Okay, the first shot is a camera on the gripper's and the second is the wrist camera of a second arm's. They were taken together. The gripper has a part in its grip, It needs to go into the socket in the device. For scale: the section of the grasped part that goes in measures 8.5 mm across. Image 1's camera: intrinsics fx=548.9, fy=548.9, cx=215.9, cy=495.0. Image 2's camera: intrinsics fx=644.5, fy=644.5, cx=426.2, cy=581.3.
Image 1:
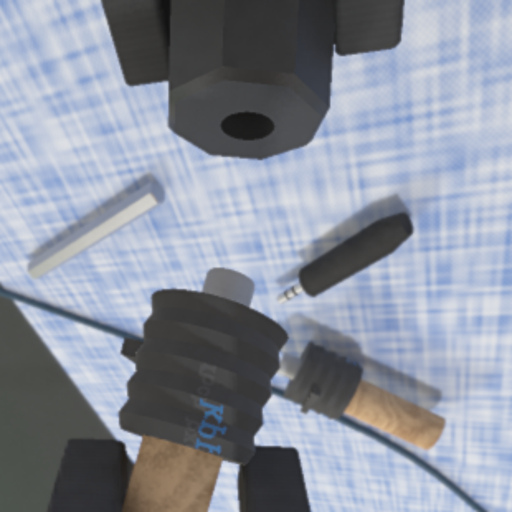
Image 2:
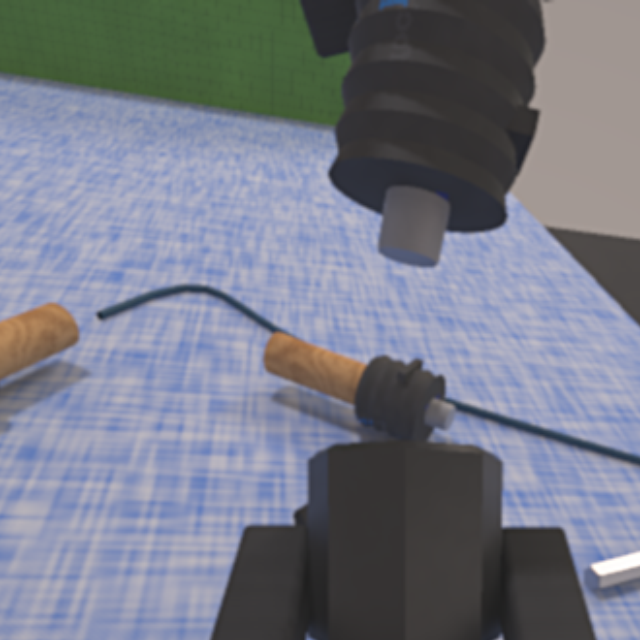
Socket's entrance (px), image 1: (247,126)
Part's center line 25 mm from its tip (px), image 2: (447,44)
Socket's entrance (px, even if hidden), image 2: (403,453)
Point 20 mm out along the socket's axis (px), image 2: (403,309)
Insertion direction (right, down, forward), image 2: [-0.01, 1.00, 0.07]
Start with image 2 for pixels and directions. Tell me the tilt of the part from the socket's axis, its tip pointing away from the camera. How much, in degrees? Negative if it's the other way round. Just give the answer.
10.0
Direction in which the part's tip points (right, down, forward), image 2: [-0.21, 0.95, 0.23]
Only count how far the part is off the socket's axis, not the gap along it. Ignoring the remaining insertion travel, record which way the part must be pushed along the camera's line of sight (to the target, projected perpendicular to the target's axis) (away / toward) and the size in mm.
Away, 4 mm
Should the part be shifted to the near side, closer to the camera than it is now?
No
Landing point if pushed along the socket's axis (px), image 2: (407,449)
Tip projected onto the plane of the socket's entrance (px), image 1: (238,114)
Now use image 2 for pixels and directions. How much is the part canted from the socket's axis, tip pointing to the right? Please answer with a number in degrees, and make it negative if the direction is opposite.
-11.3
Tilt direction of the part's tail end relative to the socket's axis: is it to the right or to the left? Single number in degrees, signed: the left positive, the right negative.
-11.3
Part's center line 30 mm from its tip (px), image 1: (182,451)
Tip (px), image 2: (407,258)
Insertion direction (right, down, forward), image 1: [0.04, -0.99, -0.14]
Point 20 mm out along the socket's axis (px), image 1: (241,252)
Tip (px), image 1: (231,278)
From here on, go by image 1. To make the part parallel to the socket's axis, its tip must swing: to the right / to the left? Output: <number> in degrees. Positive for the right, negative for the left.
-13.6
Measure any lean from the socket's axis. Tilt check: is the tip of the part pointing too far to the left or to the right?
right
